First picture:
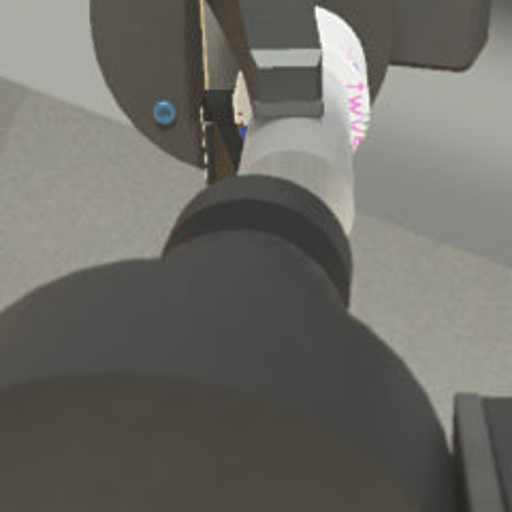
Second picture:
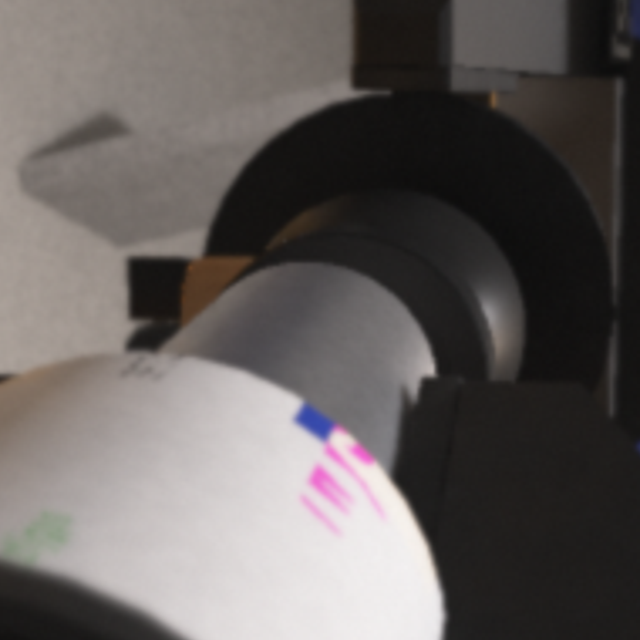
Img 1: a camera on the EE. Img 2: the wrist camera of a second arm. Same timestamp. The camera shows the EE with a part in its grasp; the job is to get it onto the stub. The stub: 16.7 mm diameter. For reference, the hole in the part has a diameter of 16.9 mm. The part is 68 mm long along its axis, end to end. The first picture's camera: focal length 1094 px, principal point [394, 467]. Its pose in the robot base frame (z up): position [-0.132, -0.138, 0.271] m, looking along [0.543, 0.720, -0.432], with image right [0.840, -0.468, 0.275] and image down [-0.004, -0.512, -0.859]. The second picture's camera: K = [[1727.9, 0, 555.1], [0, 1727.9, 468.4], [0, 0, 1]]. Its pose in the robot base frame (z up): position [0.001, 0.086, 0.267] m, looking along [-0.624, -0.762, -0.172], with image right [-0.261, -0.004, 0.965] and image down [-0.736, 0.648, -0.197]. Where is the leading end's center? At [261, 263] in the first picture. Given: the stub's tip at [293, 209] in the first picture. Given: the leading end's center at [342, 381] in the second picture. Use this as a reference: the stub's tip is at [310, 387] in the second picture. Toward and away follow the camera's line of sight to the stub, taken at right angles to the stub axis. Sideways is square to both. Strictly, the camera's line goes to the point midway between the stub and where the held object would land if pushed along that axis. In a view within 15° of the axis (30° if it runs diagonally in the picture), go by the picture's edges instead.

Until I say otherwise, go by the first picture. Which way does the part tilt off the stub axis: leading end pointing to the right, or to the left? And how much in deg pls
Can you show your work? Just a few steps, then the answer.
Leading end at [261, 263]
50 mm back along its center line: [198, 494]
If it were straight, that would be at [229, 502]
The difference has a component of 31.8 px to the left
At about 11.8 px/mm, that's 31.8 / 11.8 = 2.7 mm
Its back end leans asin(2.7 / 50) = 3° that way, so its leading end points to the right
Answer: Right, 3°
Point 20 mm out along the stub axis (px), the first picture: [288, 270]
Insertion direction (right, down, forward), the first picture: [-0.05, -0.56, 0.82]
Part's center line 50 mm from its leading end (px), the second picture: [405, 305]
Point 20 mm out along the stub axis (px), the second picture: [345, 331]
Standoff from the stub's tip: 17.8 mm
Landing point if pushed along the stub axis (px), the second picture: [310, 438]
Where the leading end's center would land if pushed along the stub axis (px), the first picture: [268, 210]
